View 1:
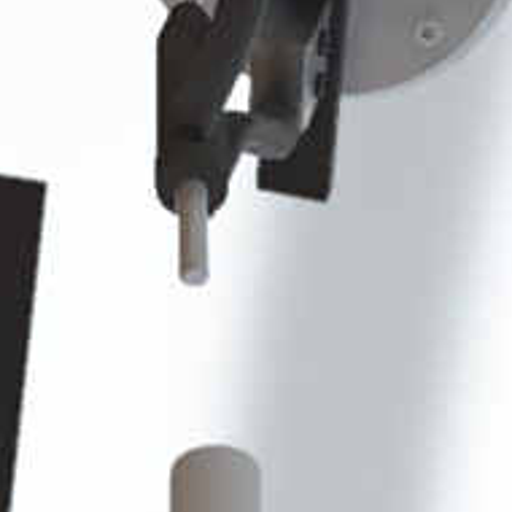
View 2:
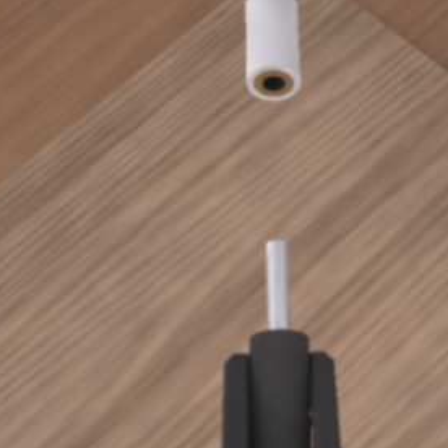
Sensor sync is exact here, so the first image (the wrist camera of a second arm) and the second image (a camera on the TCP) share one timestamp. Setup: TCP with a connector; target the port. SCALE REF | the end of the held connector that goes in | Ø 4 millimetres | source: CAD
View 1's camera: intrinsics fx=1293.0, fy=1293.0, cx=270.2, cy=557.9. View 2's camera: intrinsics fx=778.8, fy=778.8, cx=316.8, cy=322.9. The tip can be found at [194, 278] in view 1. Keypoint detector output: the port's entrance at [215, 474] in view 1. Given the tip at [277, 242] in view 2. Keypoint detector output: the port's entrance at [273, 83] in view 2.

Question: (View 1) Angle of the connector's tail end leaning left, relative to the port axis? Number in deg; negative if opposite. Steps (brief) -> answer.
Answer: Tip at [194, 278]
50 mm back along its center line: [188, 54]
If it were straight, that would be at [199, 51]
The difference has a component of 10.7 px left
At about 6.81 px/mm, that's 10.7 / 6.81 = 1.6 mm
Its tail end leans asin(1.6 / 50) = 2° that way, so its tip points right
Answer: 2
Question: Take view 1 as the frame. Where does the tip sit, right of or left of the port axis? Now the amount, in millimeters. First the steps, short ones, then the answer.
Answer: Tip at [194, 278], port at [215, 474]
Gap along the axis ≈ 32.0 mm
Pushed straight in, it lands at [189, 474]
Its miss has a component of 25.3 px left
Scale that way ≈ 9.2 px/mm
Offset = 25.3 / 9.2 = 2.8 mm
Answer: left, 2.8 mm
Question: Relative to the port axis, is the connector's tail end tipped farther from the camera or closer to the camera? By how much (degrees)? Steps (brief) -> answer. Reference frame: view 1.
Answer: Tip at [194, 278]
50 mm back along its center line: [188, 54]
If it were straight, that would be at [199, 51]
The difference has a component of 2.9 px farther from the camera
At about 6.21 px/mm, that's 2.9 / 6.21 = 0.5 mm
Its tail end leans asin(0.5 / 50) = 1° that way, so its tip points closer to the camera
Answer: farther, 1°
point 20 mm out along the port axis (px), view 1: [216, 346]
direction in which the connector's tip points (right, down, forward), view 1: [0.05, 0.79, -0.61]
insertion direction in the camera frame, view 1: [0.02, 0.80, -0.60]
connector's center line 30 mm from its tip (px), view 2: [280, 408]
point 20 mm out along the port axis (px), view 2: [276, 174]
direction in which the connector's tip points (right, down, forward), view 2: [-0.03, -0.94, 0.34]
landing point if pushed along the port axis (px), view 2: [273, 93]
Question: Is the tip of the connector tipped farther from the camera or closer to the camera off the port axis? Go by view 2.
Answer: closer
